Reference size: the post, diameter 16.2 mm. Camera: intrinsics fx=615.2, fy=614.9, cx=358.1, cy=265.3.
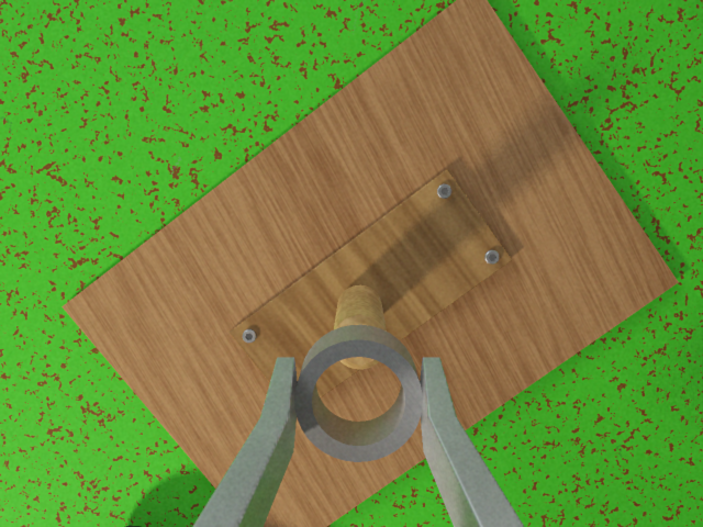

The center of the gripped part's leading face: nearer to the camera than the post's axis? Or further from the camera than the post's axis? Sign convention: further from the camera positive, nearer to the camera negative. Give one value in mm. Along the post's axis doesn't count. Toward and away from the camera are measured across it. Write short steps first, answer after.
Leading end at (358, 381), post at (360, 344)
Gap along the axis ≈ 25.4 mm
Pushed straight on, it lands at (358, 350)
Its miss has a component of 6.3 px further from the camera
Scale that way ≈ 3.38 px/mm
Offset = 6.3 / 3.38 = 1.9 mm
So: 1.9
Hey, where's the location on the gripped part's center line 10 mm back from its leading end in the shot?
(358, 396)
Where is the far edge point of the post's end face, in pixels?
(360, 364)
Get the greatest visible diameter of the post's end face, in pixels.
43
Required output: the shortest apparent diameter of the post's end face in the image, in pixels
41
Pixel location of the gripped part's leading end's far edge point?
(358, 436)
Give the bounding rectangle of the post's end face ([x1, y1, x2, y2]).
[338, 323, 381, 364]
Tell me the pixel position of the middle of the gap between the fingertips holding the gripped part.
(358, 376)
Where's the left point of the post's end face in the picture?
(338, 344)
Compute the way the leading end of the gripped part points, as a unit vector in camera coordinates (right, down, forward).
[0.00, -0.16, 0.99]
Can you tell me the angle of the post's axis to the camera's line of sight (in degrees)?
16
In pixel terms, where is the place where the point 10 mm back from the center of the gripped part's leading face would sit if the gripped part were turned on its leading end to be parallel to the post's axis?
(358, 396)
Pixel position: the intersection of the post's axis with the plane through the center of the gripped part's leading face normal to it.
(360, 373)
